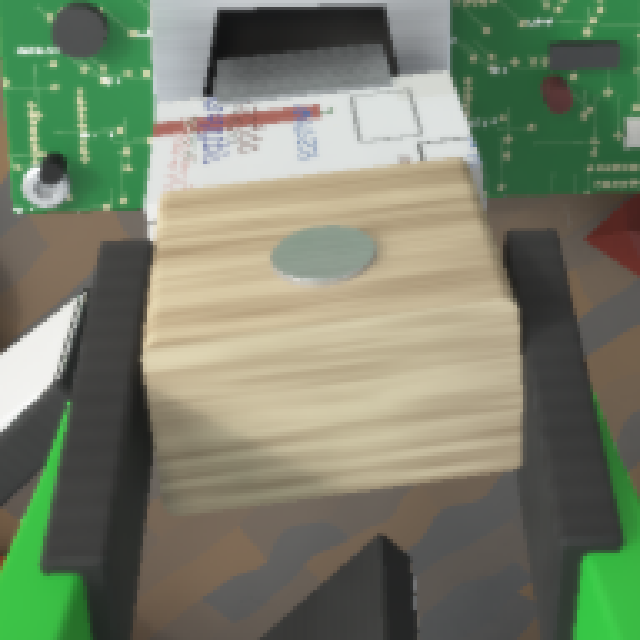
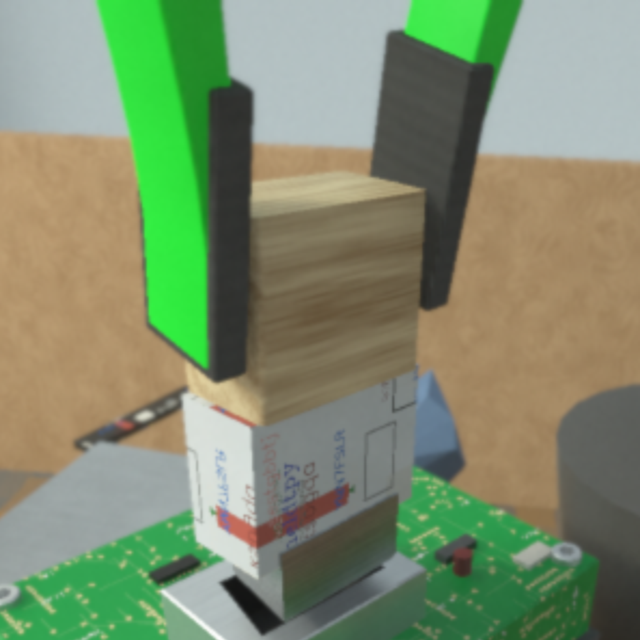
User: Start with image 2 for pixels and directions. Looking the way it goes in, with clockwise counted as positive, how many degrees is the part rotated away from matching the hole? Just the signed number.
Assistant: -4
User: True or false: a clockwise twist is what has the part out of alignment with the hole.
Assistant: False
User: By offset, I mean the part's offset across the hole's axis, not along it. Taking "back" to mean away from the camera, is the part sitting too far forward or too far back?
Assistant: too far forward
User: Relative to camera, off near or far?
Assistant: Near
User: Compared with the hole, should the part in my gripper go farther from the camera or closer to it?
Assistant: It should go farther from the camera.
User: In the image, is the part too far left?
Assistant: No
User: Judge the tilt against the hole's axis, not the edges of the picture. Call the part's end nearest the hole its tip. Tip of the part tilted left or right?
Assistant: Left
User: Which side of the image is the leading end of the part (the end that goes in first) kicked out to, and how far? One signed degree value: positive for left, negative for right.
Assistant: 2°
